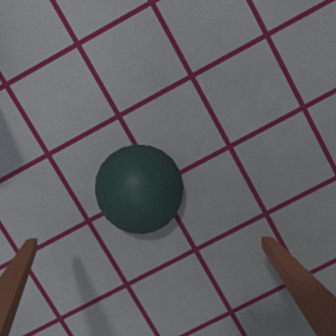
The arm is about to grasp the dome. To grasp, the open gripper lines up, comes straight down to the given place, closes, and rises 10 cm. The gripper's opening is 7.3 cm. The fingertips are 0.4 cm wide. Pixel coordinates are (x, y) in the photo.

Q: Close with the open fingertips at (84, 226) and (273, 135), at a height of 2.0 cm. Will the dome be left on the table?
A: Yes
